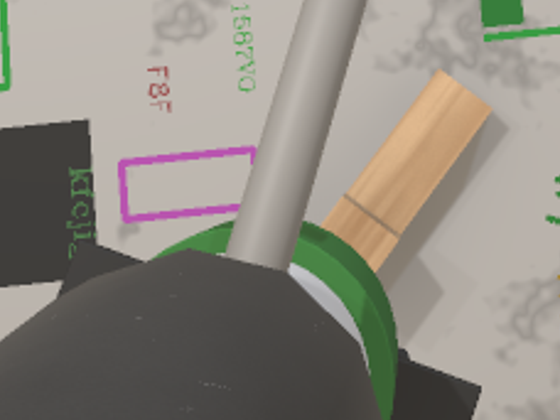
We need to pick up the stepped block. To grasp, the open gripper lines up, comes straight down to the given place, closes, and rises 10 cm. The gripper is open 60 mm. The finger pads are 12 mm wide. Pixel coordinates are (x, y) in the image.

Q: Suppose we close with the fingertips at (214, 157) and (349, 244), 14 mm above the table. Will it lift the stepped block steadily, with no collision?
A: No.
